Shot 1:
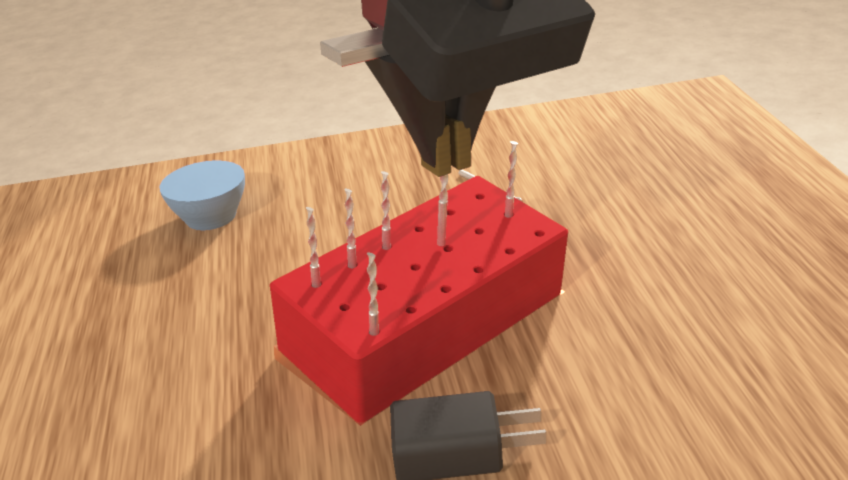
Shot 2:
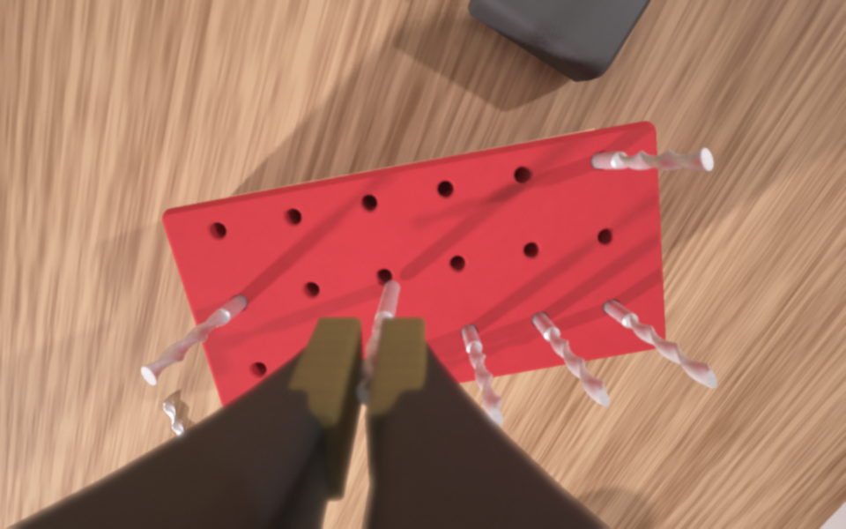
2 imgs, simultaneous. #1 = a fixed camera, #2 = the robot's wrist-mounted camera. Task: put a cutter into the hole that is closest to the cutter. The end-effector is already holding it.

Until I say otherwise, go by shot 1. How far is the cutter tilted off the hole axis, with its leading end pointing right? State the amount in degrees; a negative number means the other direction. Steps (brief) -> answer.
Leading end at (441, 244)
30 mm back along its center line: (443, 191)
If it were straight, that would be at (442, 191)
The difference has a component of 1.3 px right
At about 2.22 px/mm, that's 1.3 / 2.22 = 0.6 mm
Its tail end leans asin(0.6 / 30) = 1° that way, so its leading end points left
So: -1
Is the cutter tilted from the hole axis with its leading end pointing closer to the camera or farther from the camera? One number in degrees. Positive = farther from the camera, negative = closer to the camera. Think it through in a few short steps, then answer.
If it were straight, the cutter would be seen about 52° from end-on
It's seen about 53° from end-on
Its tail end leans 53 - 52 = 1° farther from the camera, so its leading end points closer to the camera
So: -1
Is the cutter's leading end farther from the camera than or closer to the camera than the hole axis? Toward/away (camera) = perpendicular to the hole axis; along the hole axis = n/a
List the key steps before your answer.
Shot 1: leading end at (441, 244), hole at (447, 248)
Shot 2: leading end at (392, 287), hole at (384, 276)
Let g be the gap along the axis, d the offset away from shot 1's camera, and s the offset to the right in shot 1
s ≈ -3.2 mm
In shot 1 it looks 1.9 mm out along the axis: 0.78 g + 0.62 d = 1.9
In shot 2 it looks 2.2 mm out along the axis: 0.27 g + 0.91 d - 0.31 s = 2.2
Solving: g = 1.8 mm, d = 0.8 mm
So: farther
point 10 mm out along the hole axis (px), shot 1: (448, 231)
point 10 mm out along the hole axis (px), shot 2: (381, 287)
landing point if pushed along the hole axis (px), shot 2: (392, 285)
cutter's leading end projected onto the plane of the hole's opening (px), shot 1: (441, 247)
